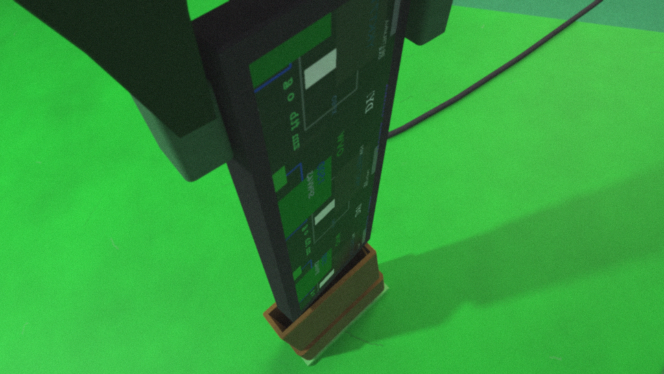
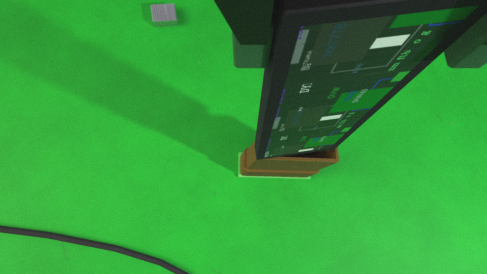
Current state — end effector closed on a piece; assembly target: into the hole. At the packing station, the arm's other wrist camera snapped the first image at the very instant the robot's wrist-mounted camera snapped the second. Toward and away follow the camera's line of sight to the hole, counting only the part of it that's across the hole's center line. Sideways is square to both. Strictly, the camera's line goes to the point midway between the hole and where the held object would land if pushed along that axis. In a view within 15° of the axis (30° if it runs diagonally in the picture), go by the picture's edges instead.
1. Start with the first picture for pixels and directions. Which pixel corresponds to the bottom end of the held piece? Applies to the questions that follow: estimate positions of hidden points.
x=326, y=272
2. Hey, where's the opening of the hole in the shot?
x=320, y=282
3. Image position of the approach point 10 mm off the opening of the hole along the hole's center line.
x=316, y=275
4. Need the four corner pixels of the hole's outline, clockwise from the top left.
x=268, y=314, x=355, y=236, x=370, y=251, x=282, y=332
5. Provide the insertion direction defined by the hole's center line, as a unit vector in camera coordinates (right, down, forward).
[0.14, 0.50, 0.86]
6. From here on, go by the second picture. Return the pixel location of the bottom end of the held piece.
x=294, y=147
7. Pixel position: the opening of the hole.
x=298, y=149
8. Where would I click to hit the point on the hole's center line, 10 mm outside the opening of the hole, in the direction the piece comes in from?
x=304, y=145
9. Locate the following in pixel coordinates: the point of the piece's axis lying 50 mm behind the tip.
x=311, y=119
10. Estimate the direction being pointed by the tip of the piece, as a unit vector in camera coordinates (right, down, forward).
[0.00, 0.31, 0.95]
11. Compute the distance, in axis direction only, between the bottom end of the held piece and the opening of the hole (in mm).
4.5 mm
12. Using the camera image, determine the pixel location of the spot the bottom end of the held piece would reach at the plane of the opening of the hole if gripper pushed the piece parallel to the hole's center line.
x=292, y=149
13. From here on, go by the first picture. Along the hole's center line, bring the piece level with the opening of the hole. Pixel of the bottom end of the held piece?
x=327, y=275
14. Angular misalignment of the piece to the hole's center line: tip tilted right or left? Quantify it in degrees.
left, 10°
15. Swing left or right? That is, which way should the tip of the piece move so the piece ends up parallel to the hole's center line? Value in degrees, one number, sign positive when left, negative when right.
-10
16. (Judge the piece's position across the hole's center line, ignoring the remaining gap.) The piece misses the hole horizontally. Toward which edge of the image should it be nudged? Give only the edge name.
left
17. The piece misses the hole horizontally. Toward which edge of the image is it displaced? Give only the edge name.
right
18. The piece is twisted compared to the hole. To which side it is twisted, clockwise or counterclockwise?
Counterclockwise
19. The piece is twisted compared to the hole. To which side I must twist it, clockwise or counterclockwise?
Clockwise
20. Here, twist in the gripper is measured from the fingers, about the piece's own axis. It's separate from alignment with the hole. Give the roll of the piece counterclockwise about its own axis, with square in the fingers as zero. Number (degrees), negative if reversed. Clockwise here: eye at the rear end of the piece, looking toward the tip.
8
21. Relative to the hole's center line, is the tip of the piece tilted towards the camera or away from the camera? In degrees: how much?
0°
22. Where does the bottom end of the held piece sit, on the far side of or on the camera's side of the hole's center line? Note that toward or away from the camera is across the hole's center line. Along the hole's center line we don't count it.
far side
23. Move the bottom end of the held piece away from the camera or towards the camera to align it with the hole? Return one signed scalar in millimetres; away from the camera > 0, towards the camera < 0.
-1.2
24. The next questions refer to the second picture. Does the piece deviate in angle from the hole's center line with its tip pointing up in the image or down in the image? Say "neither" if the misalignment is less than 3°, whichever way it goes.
neither
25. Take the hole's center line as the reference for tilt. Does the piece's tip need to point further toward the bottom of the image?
No
